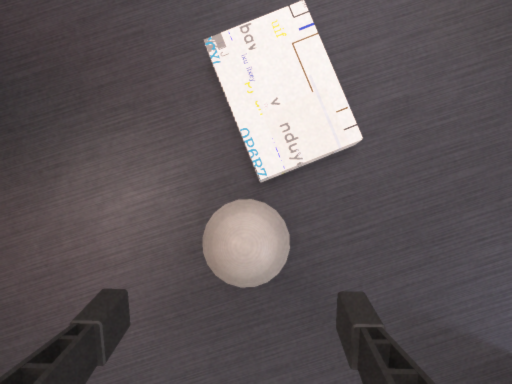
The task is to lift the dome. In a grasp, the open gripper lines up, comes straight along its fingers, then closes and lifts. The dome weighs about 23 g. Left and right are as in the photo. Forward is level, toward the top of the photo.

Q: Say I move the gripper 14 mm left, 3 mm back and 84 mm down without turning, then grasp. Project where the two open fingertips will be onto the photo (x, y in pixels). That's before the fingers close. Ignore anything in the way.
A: (160, 274) and (280, 275)

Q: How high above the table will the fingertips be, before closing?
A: 12 mm

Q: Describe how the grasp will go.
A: It slips out as the fingers close.

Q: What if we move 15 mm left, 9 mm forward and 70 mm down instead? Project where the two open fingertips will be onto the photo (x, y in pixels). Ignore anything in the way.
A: (152, 254) and (280, 256)

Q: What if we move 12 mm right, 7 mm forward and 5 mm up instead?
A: (160, 289) and (375, 291)
